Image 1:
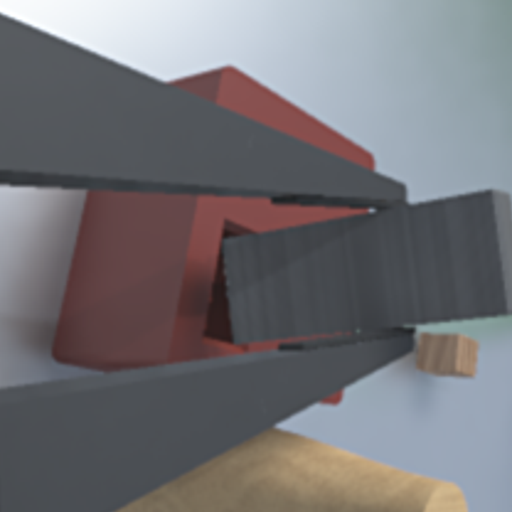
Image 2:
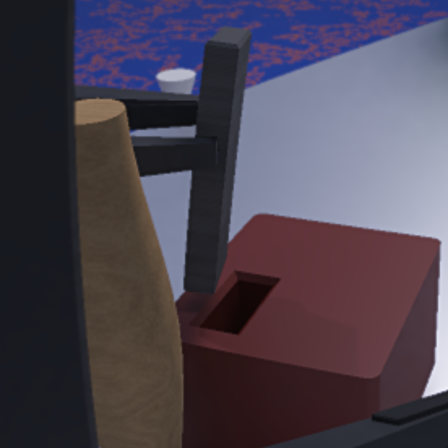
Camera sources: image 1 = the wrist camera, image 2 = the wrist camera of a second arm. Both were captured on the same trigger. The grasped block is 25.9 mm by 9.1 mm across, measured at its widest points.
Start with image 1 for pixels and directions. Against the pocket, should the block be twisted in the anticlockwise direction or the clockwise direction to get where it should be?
clockwise
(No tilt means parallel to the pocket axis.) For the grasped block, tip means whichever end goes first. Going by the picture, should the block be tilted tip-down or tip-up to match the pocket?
tip-up
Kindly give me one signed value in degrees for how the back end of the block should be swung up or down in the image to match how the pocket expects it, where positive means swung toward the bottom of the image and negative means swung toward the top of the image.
+6°
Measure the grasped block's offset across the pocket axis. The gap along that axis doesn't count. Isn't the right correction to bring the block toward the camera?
No
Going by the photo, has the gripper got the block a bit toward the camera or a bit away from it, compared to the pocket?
A bit toward the camera, 9 mm.
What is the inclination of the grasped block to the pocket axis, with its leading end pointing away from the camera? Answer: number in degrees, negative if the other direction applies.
-8
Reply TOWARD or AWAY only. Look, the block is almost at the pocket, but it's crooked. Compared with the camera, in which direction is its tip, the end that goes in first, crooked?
TOWARD
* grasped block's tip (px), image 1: (236, 291)
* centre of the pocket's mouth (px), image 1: (235, 287)
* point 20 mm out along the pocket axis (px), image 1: (291, 285)
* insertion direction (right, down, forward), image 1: [-0.79, 0.03, 0.61]
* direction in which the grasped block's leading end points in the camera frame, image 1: [-0.86, 0.13, 0.49]
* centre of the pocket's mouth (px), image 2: (236, 300)
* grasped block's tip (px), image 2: (205, 275)
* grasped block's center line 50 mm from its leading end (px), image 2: (220, 113)
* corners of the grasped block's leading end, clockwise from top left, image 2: (200, 257), (223, 260), (211, 294), (186, 291)
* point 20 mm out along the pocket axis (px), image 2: (231, 242)
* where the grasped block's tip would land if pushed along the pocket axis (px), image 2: (208, 301)
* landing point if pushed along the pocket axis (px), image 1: (211, 292)
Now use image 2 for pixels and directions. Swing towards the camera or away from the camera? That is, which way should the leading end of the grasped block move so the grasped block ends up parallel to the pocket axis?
away
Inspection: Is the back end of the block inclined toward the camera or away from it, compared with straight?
The back end is inclined 4° away from the camera.
